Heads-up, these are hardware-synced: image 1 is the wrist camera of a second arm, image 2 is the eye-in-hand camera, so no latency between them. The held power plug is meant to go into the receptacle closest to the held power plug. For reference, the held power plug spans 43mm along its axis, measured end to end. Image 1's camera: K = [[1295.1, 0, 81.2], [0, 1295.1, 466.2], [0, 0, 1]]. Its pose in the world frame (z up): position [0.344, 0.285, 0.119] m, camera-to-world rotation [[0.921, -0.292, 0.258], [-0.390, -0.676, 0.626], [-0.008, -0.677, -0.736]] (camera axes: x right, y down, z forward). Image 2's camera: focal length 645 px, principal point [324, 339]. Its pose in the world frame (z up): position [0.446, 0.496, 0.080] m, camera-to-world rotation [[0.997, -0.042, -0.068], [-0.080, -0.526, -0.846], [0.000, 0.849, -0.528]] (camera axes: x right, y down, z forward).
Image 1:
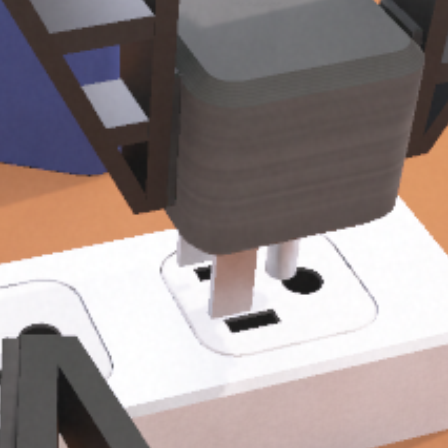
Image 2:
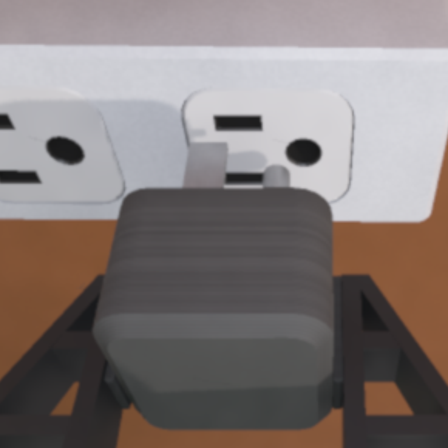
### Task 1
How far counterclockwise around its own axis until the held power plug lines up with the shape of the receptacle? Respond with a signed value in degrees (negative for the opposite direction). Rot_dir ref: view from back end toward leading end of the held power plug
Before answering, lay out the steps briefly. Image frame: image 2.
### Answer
Across its leading end, its midline runs from [197, 172] to [290, 172]
Matched to the receptacle, that would run from [197, 172] to [290, 173]
So it's rolled about 1° counterclockwise
=> -1
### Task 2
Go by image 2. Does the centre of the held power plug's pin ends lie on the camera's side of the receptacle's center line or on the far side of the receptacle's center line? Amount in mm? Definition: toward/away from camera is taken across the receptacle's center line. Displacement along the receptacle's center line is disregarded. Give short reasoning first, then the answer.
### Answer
Image 2: leading end at [243, 172], receptacle at [270, 152]
Image 1: leading end at [244, 280], receptacle at [267, 288]
Let g be the gap along the axis, d the offset away from image 2's camera, and s the offset to the right in image 2
s ≈ -4.5 mm
In image 2 it looks 3.8 mm out along the axis: 0.67 g + 0.74 d + 0.02 s = 3.8
In image 1 it looks 0.8 mm out along the axis: 0.78 g - 0.59 d + 0.22 s = 0.8
Solving: g = 3.7 mm, d = 1.9 mm
=> 1.9 mm to the far side
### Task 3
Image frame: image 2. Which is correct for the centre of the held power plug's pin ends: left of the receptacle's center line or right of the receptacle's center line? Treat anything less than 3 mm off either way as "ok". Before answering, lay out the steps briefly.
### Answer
Leading end at [243, 172], receptacle at [270, 152]
Gap along the axis ≈ 3.7 mm
Pushed straight in, it lands at [245, 157]
Its miss has a component of 25.1 px left
Scale that way ≈ 5.63 px/mm
Offset = 25.1 / 5.63 = 4.5 mm
=> Left
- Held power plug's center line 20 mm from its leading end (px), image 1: [256, 167]
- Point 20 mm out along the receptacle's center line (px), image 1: [280, 179]
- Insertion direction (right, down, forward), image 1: [0.01, 0.68, 0.74]
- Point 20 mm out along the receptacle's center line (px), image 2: [265, 238]
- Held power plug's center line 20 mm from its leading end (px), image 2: [235, 261]
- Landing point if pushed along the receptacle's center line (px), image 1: [242, 299]
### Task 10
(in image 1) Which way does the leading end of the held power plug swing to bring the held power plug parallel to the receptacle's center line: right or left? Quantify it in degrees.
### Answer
0 degrees
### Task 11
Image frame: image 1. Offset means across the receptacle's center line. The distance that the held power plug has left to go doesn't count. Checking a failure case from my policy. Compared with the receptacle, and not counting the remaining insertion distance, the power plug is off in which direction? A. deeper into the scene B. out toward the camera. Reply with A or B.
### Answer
B
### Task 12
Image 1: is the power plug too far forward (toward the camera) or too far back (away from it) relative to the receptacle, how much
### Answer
too far forward, 3.3 mm
